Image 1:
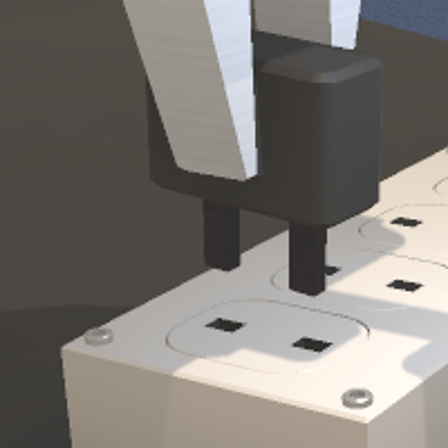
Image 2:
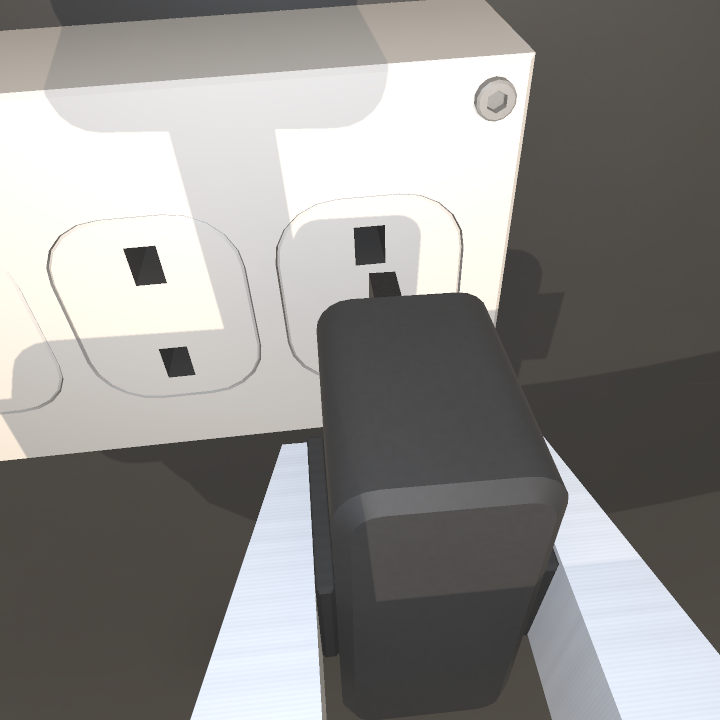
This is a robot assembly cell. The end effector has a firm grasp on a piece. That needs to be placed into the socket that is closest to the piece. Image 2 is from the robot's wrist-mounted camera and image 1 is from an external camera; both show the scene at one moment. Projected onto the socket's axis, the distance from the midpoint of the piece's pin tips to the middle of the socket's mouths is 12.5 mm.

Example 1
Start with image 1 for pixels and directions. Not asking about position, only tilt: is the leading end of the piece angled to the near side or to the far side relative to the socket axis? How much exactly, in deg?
2° to the far side
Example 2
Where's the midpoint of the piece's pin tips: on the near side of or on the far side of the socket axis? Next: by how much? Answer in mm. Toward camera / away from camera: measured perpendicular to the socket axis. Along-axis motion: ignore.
0.0 mm
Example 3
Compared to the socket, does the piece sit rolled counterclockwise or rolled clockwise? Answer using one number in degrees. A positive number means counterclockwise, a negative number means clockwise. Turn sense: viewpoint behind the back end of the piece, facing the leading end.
-2
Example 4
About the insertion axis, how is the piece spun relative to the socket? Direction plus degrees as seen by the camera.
CW 2°
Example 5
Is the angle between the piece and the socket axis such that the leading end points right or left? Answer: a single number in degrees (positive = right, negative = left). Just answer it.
-3
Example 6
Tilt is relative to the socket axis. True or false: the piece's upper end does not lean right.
false
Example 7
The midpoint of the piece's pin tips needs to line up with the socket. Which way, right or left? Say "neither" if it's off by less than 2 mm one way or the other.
neither
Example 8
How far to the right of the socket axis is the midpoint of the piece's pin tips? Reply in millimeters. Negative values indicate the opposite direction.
0.0
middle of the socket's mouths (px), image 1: (268, 334)
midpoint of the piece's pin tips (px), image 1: (264, 279)
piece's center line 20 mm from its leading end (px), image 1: (263, 188)
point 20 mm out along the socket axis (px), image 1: (262, 245)
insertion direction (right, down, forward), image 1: [0.00, 0.93, 0.37]
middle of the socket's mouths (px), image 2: (371, 297)
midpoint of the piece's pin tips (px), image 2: (380, 343)
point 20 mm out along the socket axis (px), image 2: (386, 374)
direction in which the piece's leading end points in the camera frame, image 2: [-0.10, -0.64, 0.76]
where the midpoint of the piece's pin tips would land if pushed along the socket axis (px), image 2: (371, 297)
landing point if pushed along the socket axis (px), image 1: (267, 334)
